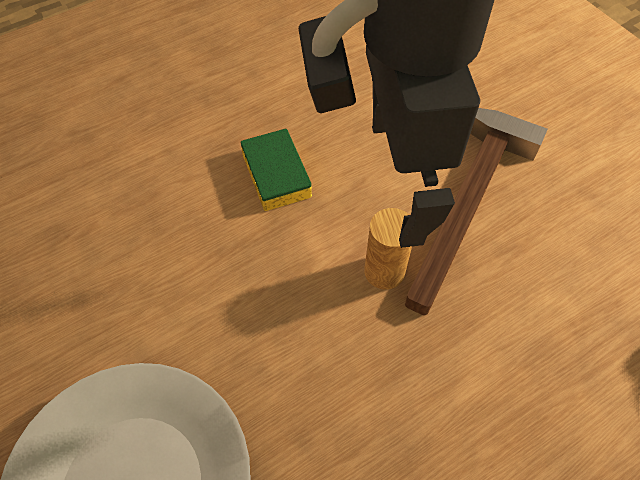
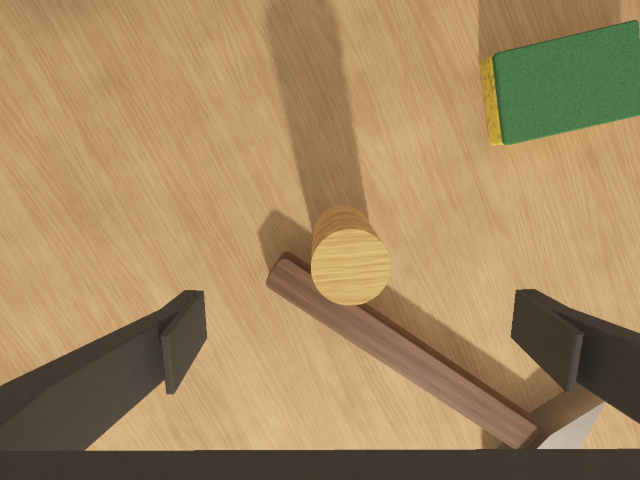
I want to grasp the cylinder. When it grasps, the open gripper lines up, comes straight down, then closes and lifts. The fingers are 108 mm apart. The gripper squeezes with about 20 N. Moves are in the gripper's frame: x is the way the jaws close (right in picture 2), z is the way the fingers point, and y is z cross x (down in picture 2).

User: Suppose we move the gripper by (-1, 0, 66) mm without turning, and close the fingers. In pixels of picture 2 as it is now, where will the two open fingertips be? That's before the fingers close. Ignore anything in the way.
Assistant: (240, 261) and (451, 261)

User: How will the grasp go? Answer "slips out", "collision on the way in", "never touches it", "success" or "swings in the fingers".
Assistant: never touches it

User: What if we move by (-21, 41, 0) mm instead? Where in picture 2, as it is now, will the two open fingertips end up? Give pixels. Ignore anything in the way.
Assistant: (156, 417) and (444, 416)

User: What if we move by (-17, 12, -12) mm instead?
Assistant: (147, 361) and (473, 360)

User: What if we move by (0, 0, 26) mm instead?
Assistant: (223, 289) and (483, 288)

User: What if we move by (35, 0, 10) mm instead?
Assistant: (306, 303) and (594, 302)

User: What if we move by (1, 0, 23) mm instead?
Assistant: (223, 292) and (488, 291)

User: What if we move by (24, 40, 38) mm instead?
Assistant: (284, 362) and (516, 361)

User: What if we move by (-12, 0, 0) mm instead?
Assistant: (172, 314) and (479, 313)
